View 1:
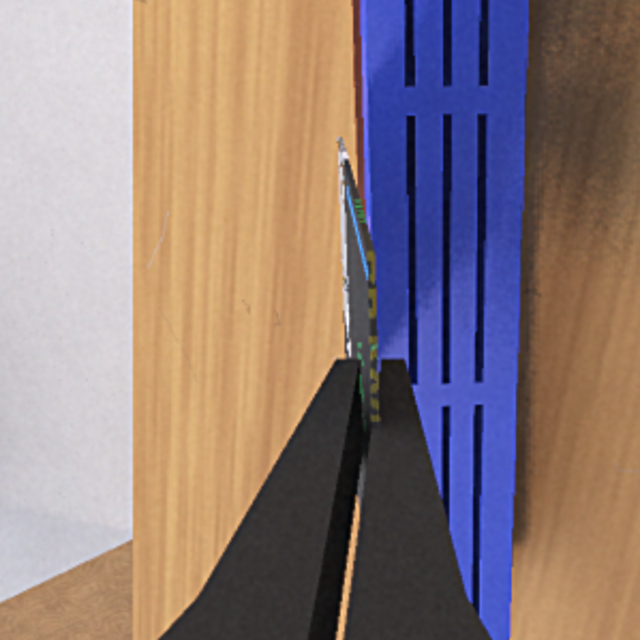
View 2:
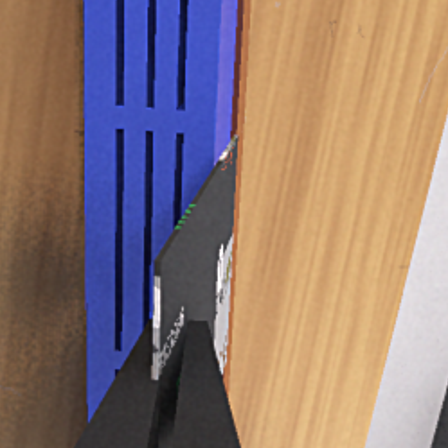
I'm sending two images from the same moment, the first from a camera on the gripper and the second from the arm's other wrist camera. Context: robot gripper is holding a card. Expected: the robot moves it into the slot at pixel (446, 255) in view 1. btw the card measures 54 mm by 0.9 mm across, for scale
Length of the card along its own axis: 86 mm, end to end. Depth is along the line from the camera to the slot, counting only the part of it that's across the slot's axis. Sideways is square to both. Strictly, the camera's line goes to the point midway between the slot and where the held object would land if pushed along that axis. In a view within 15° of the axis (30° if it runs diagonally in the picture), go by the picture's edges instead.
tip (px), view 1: x=344, y=279
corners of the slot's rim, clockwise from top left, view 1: x=442, y=118, x=451, y=118, x=450, y=380, x=442, y=380
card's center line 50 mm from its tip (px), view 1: x=359, y=369
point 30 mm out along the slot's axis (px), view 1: x=462, y=303
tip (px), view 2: x=230, y=253
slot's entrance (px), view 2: x=147, y=247
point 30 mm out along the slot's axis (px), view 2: x=122, y=288
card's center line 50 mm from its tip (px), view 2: x=194, y=340
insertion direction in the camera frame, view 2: [0.08, -0.39, 0.92]
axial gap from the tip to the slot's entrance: 7.2 mm
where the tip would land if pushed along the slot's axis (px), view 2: x=232, y=245
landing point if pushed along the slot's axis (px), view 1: x=344, y=269
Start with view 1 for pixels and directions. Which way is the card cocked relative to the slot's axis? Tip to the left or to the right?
left
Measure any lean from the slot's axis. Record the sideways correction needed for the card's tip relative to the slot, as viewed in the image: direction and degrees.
Right, 2°
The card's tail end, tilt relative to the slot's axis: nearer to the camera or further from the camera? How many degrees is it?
nearer, 1°
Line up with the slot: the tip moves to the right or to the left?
right
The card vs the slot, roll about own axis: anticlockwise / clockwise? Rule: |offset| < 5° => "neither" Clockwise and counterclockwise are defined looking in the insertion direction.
neither
